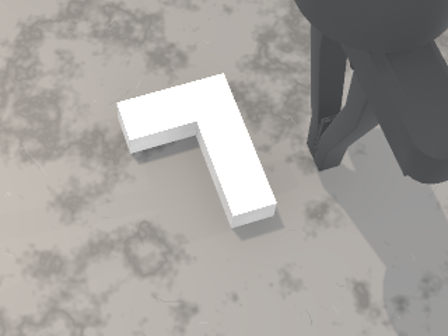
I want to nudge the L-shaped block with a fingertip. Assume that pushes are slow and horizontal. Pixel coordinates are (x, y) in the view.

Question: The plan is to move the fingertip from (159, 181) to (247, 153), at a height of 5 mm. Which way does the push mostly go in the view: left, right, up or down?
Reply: right

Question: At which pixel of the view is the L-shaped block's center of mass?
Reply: (204, 139)

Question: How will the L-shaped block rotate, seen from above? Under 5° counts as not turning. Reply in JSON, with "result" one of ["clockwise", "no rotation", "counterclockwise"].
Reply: {"result": "counterclockwise"}
